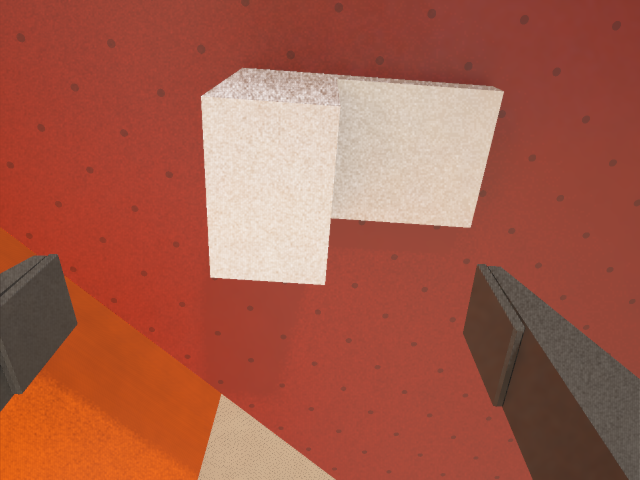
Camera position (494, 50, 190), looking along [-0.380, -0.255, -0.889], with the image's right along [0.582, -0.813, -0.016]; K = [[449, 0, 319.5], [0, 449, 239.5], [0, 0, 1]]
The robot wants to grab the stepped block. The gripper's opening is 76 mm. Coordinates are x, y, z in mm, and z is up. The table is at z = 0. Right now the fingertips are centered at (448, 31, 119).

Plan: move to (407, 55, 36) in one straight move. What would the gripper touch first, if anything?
The stepped block
